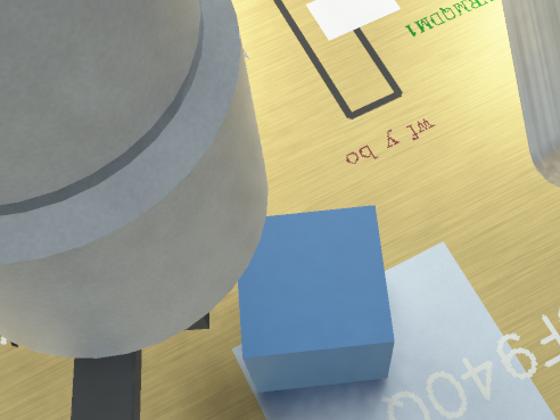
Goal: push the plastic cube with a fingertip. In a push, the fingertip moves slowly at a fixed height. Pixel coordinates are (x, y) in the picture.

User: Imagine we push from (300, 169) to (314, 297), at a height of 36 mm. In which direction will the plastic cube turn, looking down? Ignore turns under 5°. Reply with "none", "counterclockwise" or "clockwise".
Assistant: none
